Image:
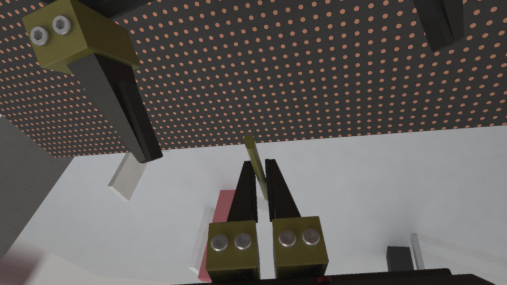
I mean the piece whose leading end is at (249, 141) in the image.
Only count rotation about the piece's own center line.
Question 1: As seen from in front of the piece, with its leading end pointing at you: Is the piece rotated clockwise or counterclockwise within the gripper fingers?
Counterclockwise
